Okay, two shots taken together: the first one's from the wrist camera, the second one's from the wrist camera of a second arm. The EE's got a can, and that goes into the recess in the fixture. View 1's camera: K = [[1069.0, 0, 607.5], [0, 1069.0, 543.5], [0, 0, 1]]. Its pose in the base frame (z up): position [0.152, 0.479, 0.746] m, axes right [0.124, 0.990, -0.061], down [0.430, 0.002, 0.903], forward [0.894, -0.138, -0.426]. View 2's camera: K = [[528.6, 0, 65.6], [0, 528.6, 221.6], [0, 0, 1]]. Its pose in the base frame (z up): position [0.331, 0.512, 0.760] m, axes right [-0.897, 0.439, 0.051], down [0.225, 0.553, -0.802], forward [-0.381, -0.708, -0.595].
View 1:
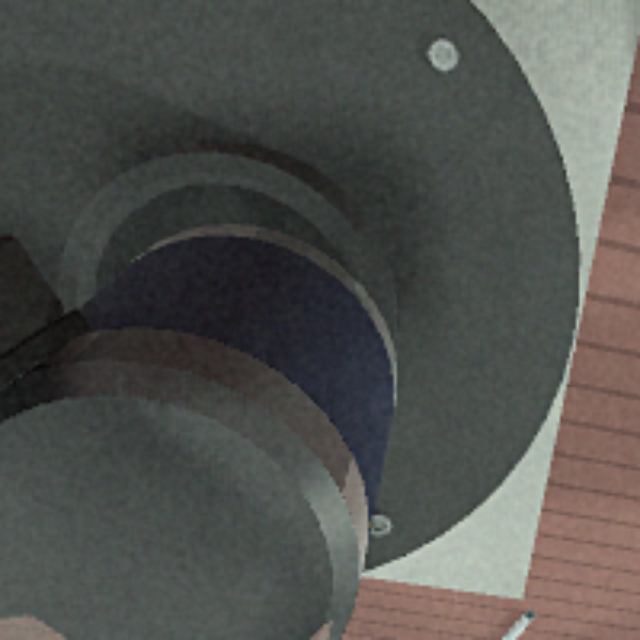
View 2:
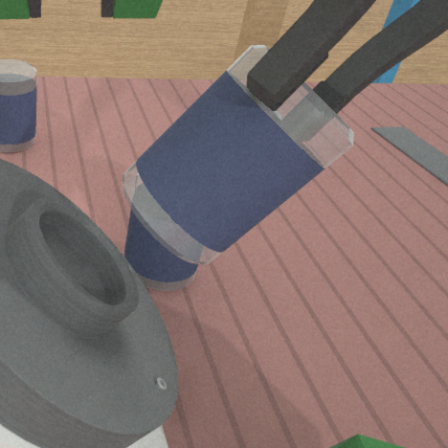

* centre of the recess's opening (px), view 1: x=227, y=320
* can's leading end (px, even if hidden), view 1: x=254, y=364
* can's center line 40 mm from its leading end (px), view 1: x=168, y=521
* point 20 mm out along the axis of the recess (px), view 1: x=191, y=361
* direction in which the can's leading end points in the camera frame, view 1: [-0.10, -0.48, 0.87]
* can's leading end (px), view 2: x=162, y=220
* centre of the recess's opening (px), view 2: x=87, y=252
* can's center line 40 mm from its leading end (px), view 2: x=278, y=115
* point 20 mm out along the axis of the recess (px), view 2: x=134, y=210
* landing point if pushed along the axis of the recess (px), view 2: x=98, y=275
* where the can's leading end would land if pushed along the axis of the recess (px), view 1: x=290, y=312

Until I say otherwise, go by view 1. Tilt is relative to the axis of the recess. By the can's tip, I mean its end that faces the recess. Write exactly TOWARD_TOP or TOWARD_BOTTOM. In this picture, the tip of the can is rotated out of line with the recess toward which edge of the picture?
TOWARD_TOP

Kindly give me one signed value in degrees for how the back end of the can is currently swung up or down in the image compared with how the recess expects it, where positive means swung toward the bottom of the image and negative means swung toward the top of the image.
+3°

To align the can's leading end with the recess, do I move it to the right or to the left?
left

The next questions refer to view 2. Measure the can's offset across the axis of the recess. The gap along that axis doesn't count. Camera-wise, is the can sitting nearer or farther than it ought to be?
nearer
